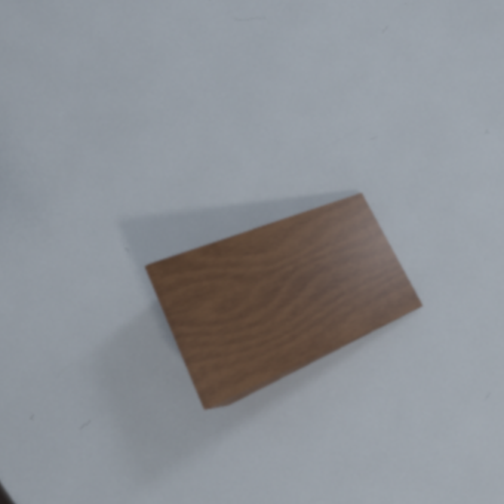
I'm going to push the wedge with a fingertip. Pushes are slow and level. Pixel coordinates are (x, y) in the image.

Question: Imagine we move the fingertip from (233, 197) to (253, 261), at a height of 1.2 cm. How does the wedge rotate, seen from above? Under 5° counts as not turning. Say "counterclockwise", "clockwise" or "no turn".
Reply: no turn
